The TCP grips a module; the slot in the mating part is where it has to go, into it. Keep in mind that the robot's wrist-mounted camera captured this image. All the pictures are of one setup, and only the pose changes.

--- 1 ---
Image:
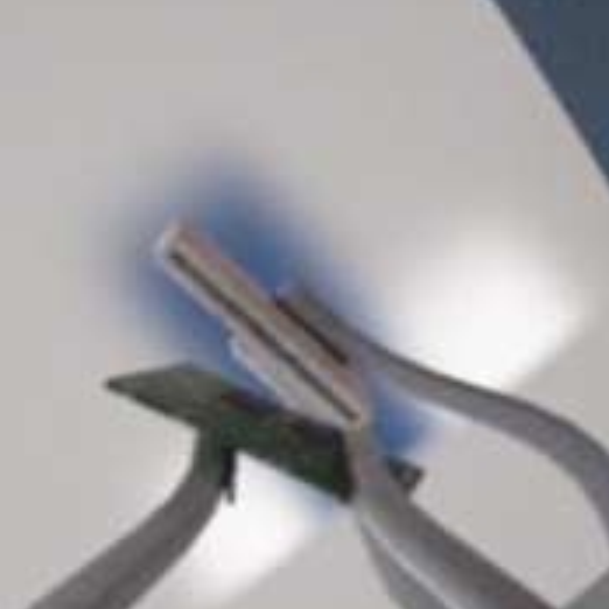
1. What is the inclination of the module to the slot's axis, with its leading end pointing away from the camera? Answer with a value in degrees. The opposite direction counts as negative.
+14
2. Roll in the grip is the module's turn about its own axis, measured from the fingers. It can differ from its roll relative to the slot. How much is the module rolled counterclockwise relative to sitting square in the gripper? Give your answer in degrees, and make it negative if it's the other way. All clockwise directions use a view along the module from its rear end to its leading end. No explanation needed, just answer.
-23
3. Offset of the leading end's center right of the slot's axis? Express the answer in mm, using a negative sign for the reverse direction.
+7
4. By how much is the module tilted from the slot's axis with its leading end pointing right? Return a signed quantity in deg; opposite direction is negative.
+13
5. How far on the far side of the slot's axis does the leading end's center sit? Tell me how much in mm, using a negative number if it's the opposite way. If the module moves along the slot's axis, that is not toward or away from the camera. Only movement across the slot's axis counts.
+13
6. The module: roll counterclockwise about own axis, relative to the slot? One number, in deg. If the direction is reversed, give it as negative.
+22

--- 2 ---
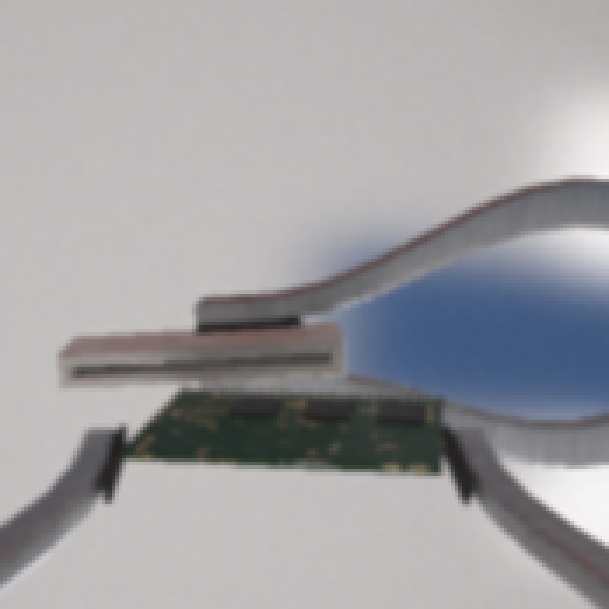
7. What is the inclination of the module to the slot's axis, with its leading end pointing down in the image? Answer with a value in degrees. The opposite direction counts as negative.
-1
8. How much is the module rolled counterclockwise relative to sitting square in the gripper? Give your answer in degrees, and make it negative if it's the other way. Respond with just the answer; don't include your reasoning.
0
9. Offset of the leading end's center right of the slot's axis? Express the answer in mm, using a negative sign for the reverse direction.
+23
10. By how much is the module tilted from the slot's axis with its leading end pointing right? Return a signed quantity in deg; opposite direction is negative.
+9
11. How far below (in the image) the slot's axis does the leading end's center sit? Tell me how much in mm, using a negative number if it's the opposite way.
+5
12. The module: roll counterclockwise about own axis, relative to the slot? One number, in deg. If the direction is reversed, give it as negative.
-3

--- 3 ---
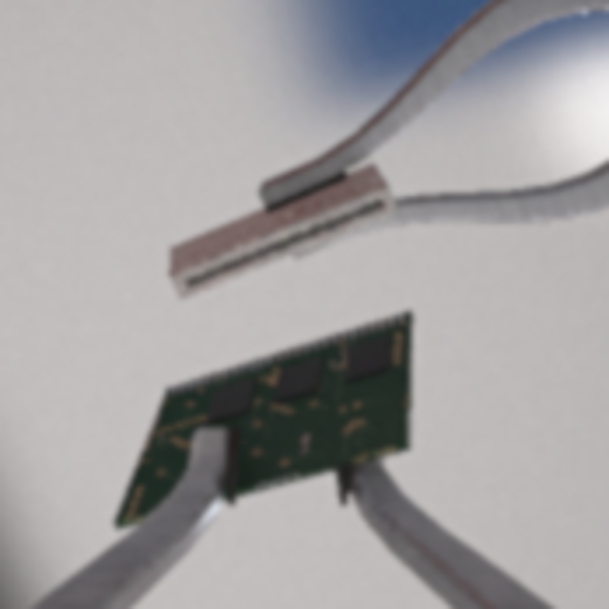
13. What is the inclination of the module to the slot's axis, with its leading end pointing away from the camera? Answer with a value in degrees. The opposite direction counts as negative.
-2
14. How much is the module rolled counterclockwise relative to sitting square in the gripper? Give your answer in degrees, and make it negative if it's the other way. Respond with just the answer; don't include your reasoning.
+23
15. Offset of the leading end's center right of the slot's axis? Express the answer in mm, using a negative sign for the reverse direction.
-5
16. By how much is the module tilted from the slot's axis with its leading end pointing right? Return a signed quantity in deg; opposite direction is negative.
+12
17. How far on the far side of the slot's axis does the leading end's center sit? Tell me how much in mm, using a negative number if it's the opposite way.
+1
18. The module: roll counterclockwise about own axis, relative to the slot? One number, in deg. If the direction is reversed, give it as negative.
+1

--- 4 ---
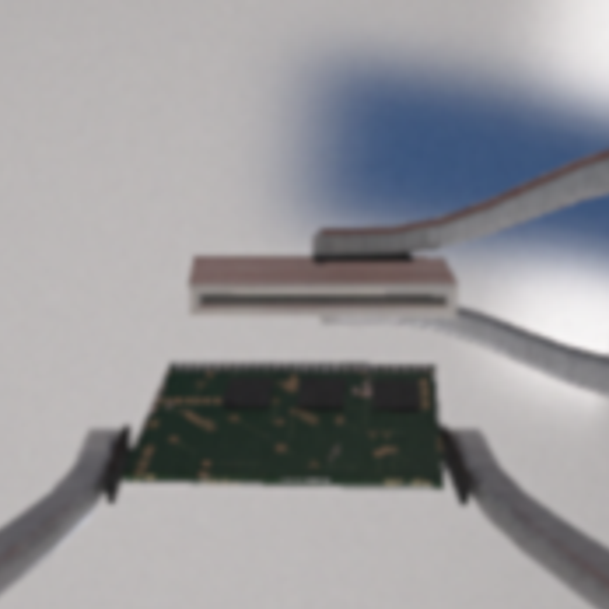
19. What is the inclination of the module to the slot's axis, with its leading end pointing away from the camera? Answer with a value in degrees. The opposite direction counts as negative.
-2
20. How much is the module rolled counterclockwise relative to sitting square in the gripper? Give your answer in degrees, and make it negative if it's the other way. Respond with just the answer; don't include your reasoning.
+2
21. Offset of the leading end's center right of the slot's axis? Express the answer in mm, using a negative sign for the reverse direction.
-7
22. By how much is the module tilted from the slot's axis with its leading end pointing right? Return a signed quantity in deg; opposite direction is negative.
+6
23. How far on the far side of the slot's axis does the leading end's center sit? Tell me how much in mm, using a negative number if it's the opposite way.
+5
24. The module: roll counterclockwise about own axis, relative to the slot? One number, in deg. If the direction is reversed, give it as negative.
+2

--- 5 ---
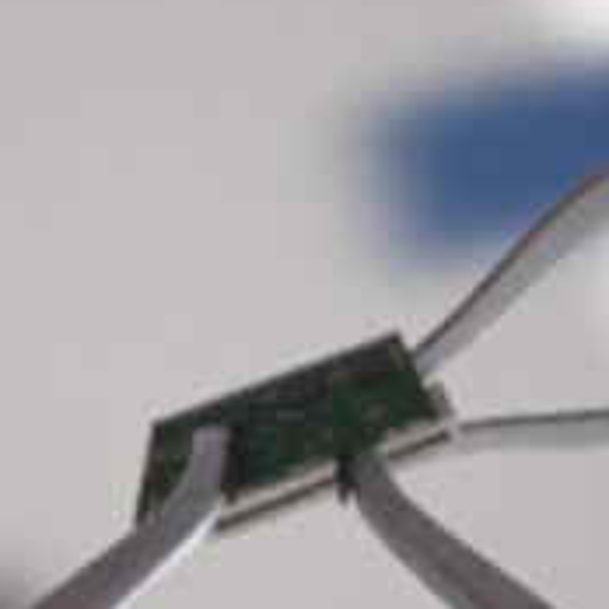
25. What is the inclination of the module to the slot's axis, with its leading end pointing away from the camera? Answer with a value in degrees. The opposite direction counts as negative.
-2
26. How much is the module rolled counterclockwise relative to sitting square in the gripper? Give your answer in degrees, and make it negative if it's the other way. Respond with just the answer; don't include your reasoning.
+21
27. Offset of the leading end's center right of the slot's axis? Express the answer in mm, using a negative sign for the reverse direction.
-9
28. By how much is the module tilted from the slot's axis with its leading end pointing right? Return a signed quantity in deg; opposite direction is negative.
-1
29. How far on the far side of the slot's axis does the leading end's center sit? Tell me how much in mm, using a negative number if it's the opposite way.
-24
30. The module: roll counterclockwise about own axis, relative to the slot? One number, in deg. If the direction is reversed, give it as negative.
-2

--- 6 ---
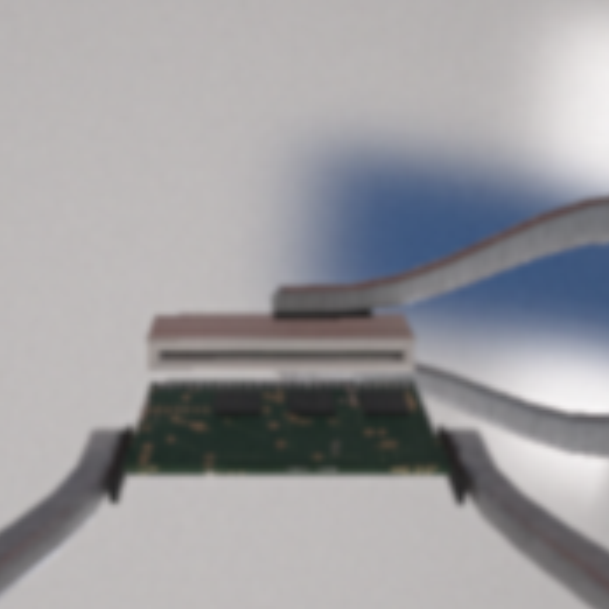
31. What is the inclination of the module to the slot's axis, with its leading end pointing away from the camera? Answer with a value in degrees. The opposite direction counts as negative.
0
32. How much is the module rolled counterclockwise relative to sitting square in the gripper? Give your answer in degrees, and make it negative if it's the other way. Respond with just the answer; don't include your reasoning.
0
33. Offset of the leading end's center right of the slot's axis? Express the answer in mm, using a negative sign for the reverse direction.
0
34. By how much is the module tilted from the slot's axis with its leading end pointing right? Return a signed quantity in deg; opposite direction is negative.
0
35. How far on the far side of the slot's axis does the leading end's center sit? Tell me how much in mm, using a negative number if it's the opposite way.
0
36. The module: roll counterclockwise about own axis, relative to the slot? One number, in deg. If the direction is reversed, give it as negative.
0
